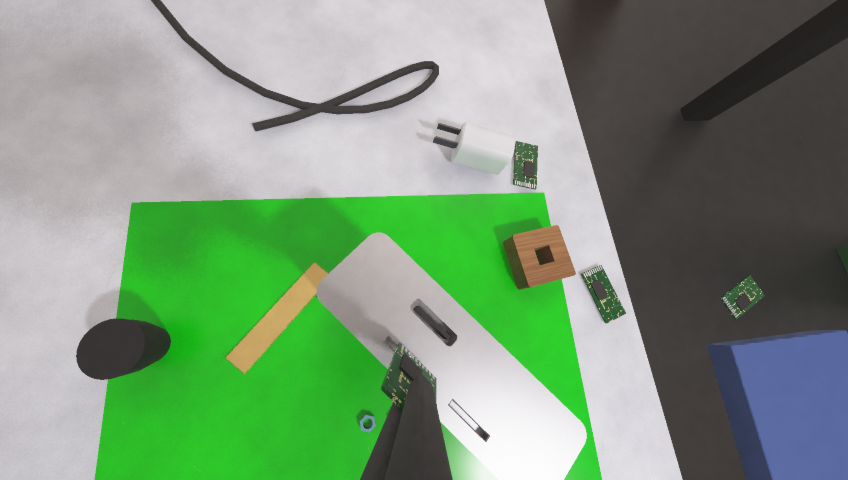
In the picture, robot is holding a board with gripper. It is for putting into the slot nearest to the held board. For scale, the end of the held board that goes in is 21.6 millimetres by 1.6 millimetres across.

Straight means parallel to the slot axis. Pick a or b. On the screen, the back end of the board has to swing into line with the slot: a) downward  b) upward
b
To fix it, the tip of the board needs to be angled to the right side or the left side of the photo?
It needs to be angled to the left side.
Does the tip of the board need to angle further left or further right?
Further left
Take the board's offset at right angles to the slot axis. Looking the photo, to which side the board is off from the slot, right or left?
Right
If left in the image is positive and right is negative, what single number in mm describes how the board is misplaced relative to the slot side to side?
-4 mm
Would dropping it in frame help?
No
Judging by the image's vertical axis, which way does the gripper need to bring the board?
Up
